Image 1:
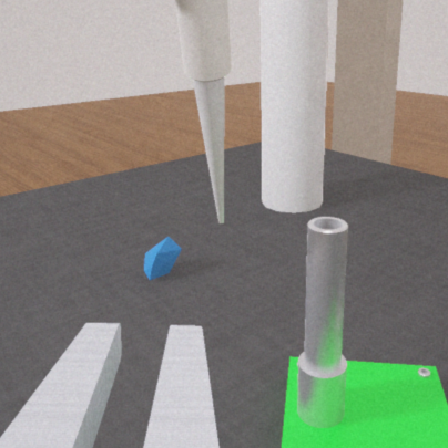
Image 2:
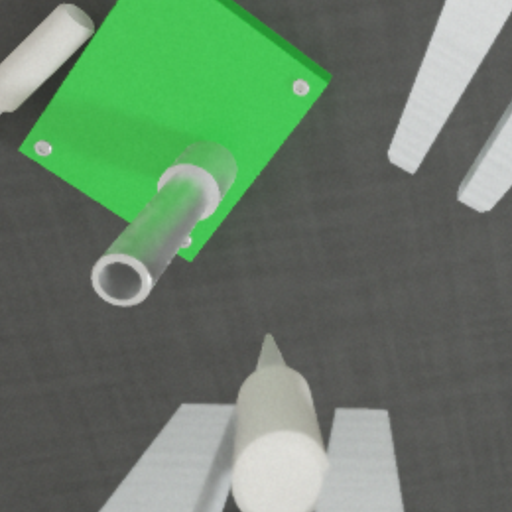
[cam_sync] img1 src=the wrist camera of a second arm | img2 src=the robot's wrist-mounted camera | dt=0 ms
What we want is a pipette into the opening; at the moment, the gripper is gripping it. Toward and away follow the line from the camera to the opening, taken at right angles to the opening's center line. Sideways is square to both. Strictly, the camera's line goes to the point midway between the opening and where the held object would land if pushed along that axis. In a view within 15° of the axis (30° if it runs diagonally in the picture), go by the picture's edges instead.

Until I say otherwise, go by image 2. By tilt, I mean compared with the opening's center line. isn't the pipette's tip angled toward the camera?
no
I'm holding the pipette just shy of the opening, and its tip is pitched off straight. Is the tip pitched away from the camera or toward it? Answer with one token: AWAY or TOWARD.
AWAY
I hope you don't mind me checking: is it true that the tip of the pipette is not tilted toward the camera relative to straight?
Yes
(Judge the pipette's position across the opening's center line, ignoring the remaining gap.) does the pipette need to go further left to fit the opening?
yes
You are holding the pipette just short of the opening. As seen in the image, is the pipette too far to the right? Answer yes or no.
Yes
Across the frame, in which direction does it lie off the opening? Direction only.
right
